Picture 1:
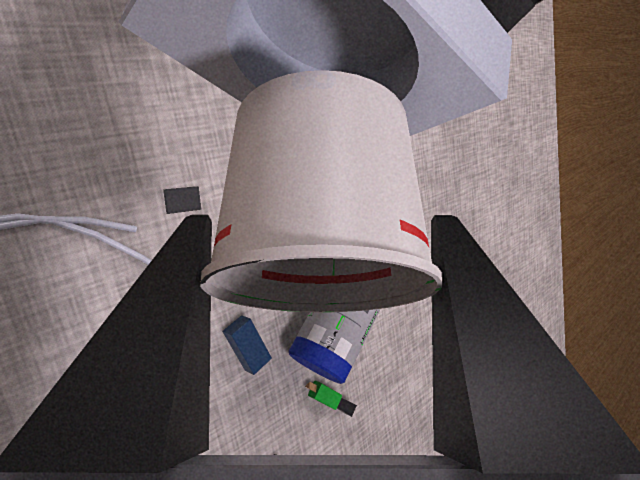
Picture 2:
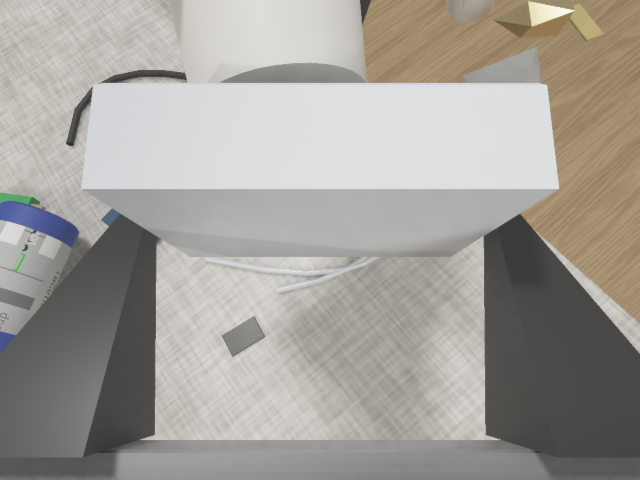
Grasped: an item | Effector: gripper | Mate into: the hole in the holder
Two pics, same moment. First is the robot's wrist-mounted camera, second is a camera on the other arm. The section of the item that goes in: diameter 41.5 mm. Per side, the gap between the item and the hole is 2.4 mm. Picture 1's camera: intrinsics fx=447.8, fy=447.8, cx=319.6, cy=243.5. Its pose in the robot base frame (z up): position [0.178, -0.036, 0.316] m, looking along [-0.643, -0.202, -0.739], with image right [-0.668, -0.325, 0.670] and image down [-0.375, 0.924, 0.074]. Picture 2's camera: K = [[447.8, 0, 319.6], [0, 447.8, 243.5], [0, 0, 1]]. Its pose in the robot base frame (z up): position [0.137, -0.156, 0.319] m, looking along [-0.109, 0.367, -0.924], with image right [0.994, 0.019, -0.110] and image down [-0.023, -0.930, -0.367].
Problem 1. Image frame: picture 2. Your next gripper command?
Swing the item's tail end 9.6° to the right and 7.0° further from the camera, pivoting on its leading end. Shift the item 7.3 mm to the right and 4.9 mm nearer to the camera. Then push it straight in.
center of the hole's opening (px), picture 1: [321, 60]
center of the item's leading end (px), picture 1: [321, 128]
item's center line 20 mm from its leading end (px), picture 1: [321, 202]
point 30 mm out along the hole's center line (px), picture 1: [292, 169]
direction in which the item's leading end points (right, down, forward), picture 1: [0.00, -0.95, 0.32]
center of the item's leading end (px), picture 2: [282, 105]
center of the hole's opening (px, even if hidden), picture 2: [313, 148]
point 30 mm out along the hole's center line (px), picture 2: [313, 31]
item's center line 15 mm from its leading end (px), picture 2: [273, 47]
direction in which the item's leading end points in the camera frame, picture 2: [0.16, 0.98, -0.08]
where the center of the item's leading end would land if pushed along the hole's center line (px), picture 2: [281, 156]
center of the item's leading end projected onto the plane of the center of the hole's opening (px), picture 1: [331, 85]
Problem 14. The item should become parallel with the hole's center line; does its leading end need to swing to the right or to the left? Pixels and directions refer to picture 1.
right
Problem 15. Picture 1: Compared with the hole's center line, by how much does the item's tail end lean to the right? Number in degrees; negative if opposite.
11.8
